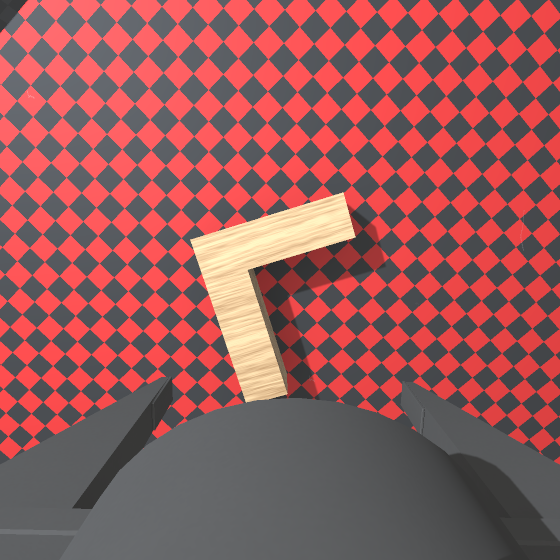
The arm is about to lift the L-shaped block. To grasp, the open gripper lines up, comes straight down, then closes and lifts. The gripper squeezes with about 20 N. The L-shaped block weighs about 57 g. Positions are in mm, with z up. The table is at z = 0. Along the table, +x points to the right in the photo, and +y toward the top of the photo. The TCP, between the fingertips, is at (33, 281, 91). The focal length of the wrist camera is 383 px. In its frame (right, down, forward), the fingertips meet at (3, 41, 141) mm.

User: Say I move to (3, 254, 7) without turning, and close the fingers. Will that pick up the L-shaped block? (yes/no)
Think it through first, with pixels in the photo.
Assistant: Open fingertips: (165, 367) and (305, 370)
Their height above the table: 7 mm
Way in: clear.
The fingers overlap it by 20 mm from their tips.
Width at the pads: 24 mm
Once gripped, the pads press on it about 5° from head-on.
Weight: about 57 g
Center of mass: (261, 282), 54 mm horizontally from the middle of where it's gripped
The pads can hold that.
Answer: yes
